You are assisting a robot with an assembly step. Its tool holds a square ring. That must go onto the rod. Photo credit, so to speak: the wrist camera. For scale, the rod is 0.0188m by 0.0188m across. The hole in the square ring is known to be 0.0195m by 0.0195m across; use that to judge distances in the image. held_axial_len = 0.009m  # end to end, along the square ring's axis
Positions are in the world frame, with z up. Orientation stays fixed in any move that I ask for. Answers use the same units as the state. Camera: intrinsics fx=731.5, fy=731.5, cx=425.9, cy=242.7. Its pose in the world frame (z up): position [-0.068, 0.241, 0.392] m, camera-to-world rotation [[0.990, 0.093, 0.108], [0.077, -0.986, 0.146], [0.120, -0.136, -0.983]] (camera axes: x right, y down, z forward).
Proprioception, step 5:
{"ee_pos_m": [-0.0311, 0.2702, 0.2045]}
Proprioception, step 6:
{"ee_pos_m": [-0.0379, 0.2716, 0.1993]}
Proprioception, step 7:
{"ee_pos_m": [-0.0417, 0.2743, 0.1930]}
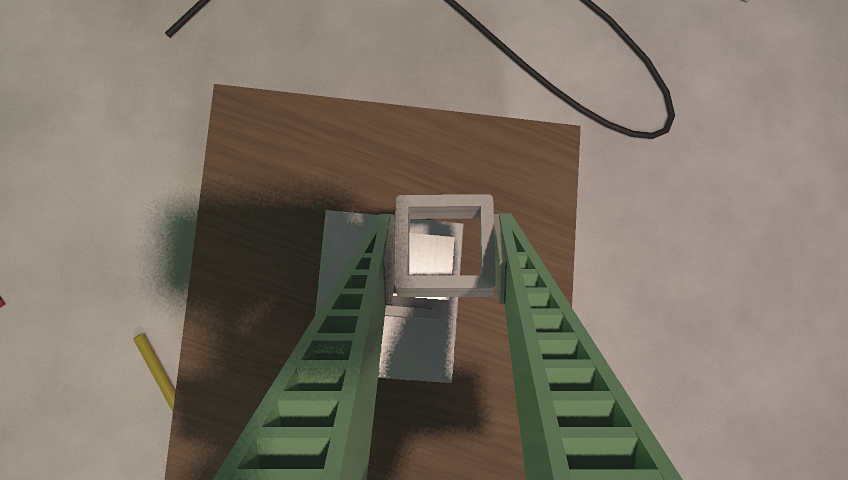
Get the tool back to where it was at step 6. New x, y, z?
[-0.0379, 0.2716, 0.1993]
